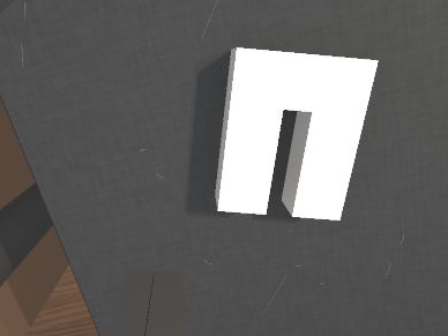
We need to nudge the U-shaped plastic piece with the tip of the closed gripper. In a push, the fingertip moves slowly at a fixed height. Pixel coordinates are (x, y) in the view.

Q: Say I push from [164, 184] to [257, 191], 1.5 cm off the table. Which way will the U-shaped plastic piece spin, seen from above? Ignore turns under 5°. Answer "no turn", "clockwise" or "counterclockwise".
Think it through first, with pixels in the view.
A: In the view, it goes mostly right.
The center of mass is at [287, 131].
The push's line passes below the center of mass.
Pushing right, below the center of mass, turns it counterclockwise.
Answer: counterclockwise
